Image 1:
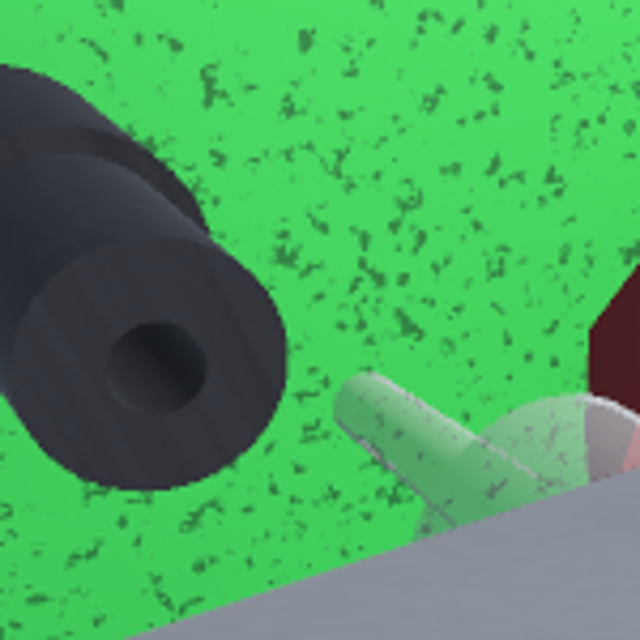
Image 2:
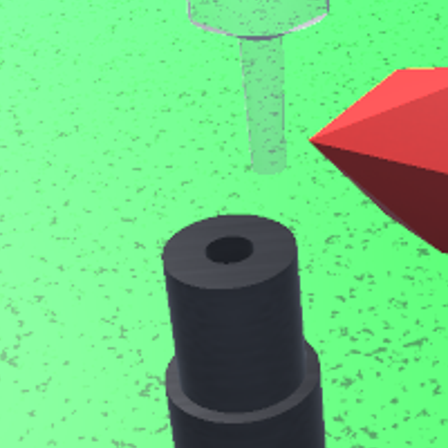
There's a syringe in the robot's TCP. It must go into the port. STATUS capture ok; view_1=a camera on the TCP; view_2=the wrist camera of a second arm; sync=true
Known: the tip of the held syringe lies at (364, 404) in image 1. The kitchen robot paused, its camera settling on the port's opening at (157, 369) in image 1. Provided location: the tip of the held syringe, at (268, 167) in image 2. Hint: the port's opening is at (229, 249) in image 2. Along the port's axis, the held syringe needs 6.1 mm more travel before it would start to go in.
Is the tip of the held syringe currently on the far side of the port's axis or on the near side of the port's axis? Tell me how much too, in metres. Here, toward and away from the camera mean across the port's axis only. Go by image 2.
far side, 0.010 m
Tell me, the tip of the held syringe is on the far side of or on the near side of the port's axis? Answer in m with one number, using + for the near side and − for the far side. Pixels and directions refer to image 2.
-0.010
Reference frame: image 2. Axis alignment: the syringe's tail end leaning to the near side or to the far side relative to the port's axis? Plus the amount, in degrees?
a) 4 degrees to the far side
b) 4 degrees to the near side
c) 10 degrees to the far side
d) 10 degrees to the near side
a
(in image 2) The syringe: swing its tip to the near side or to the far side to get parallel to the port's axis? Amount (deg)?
far side, 4 degrees
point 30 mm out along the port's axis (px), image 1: (339, 570)
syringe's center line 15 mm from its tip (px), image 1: (478, 488)
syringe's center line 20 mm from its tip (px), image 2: (260, 30)
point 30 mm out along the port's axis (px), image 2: (207, 43)
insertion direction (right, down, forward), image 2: [0.03, 0.85, 0.52]
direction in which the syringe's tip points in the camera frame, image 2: [0.02, 0.89, 0.47]
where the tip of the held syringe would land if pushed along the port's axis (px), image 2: (272, 205)
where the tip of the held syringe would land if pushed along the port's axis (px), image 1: (328, 372)
